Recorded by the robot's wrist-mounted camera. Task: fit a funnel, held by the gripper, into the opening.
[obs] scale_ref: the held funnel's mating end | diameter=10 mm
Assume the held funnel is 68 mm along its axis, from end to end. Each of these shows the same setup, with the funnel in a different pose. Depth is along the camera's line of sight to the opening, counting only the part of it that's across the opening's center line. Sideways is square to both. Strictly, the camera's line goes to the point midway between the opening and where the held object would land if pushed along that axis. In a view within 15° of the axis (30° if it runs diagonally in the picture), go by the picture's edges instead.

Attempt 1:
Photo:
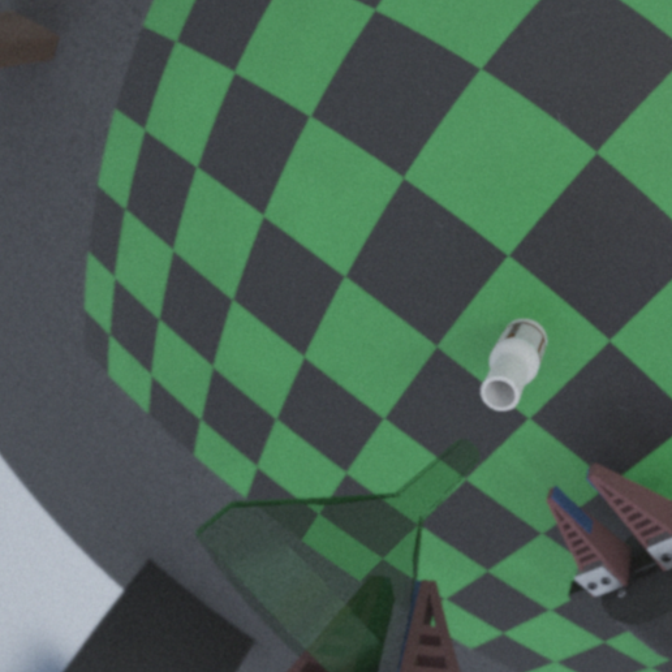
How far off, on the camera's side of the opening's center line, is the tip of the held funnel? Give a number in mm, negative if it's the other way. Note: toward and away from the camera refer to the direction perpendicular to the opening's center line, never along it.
3.6

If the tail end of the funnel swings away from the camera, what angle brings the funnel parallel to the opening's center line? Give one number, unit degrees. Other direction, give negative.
-13
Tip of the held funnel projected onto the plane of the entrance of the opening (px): (499, 384)

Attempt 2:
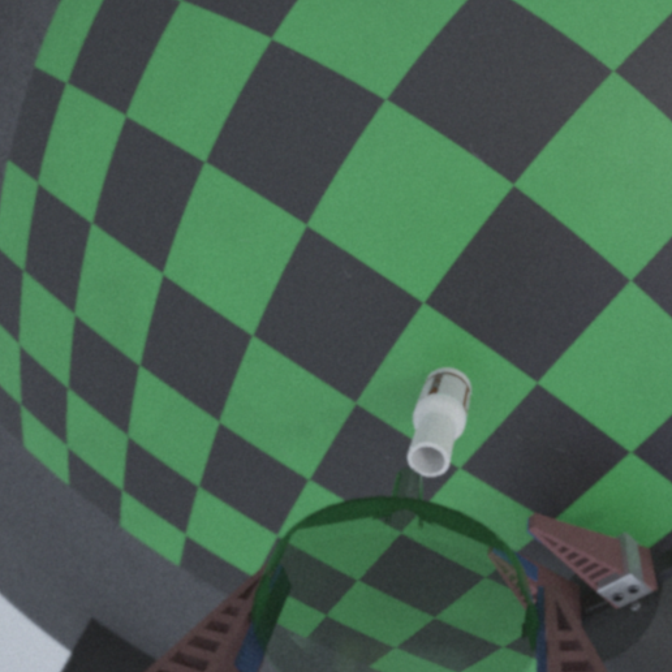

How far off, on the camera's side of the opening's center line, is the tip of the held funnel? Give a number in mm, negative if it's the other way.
-1.6

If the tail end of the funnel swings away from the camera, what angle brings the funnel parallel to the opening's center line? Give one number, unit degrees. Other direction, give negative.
13
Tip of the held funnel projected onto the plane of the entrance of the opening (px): (414, 460)

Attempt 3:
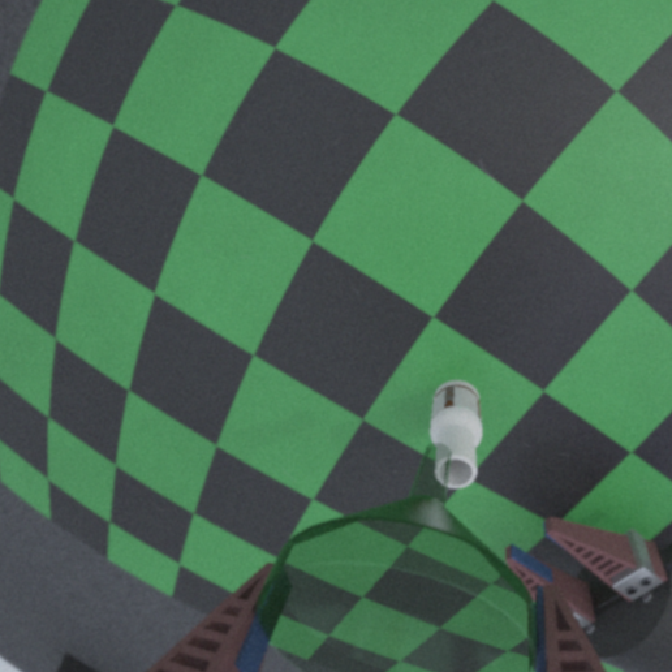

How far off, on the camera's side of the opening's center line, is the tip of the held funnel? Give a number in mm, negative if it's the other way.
13.0
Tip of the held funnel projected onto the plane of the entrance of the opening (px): (439, 438)

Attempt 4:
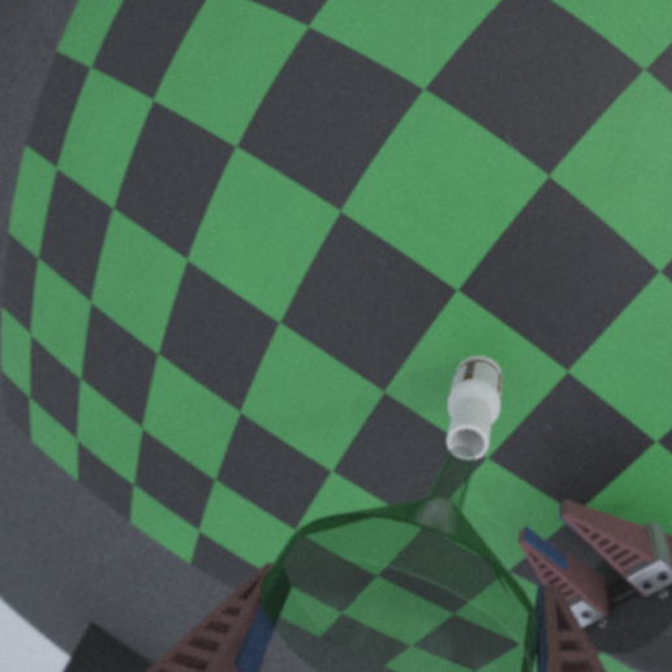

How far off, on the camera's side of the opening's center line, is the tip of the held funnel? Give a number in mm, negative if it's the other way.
2.8
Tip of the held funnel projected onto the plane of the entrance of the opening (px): (466, 435)
